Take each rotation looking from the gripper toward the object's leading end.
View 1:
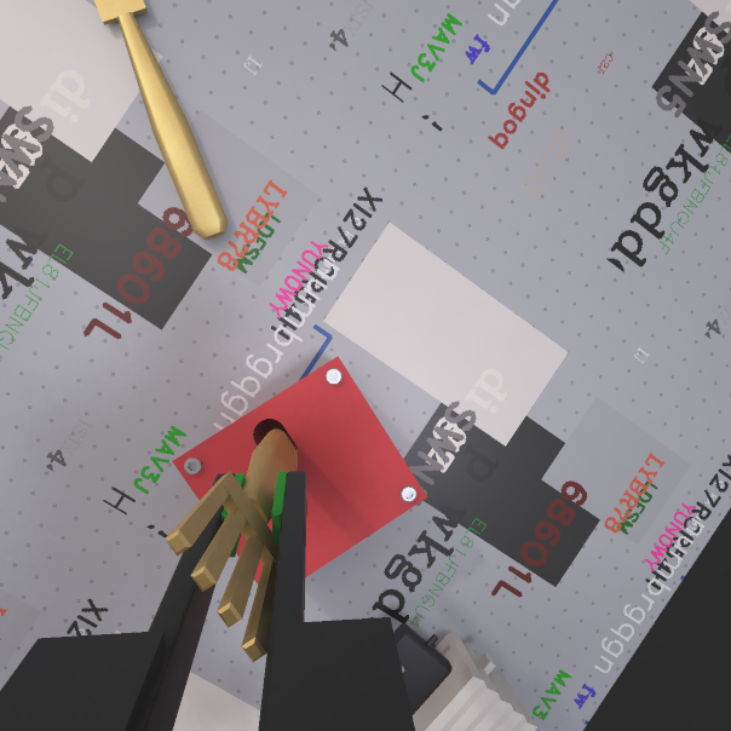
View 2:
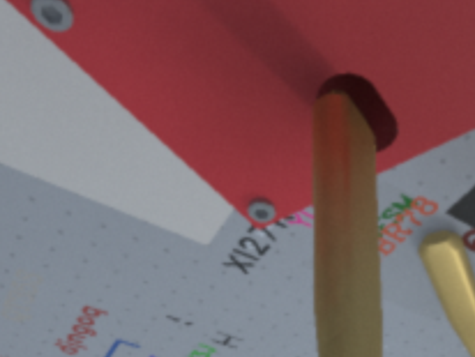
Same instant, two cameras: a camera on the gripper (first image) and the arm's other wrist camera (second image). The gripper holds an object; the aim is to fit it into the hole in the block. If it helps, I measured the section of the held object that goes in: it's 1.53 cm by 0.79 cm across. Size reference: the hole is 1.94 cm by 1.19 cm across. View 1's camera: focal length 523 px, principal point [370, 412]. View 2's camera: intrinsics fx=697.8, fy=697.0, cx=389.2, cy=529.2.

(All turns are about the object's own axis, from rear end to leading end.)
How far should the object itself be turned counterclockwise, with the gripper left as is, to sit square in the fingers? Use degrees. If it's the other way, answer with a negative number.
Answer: -32
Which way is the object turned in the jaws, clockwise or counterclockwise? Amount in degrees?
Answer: Counterclockwise, 32°
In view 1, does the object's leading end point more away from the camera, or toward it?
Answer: Away
